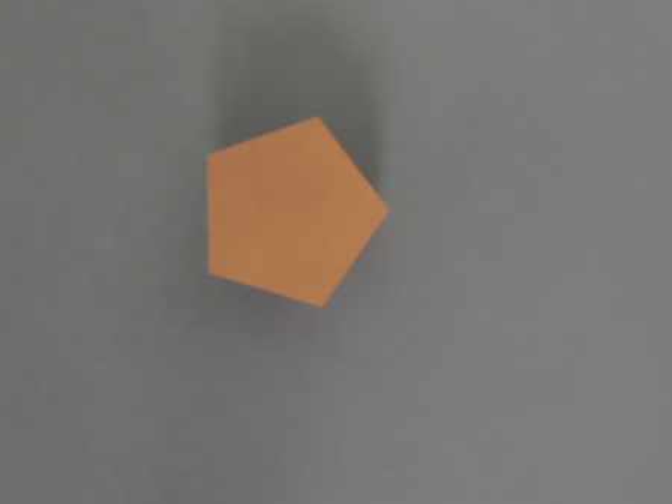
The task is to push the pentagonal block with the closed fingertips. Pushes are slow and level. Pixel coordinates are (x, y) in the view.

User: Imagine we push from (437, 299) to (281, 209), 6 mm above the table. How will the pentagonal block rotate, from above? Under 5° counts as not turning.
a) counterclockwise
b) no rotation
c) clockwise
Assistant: b
